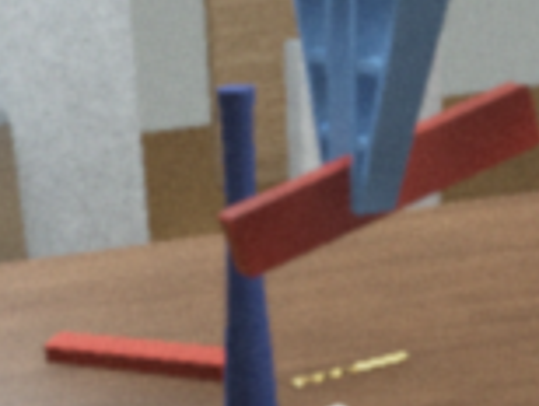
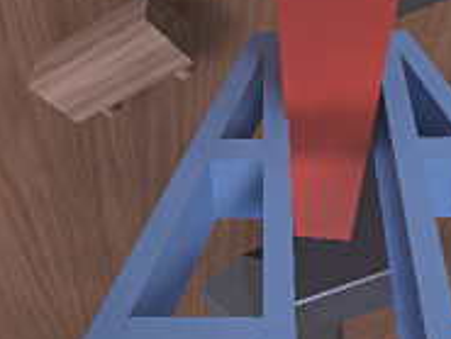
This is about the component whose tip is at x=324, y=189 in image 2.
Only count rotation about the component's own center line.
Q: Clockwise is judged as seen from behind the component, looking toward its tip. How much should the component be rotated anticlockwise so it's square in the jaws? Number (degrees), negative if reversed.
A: 6
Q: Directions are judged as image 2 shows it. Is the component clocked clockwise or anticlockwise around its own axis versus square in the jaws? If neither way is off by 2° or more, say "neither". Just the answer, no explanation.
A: Clockwise
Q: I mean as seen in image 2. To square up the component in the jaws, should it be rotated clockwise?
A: No
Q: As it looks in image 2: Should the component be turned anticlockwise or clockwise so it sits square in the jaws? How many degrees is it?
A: 6° anticlockwise
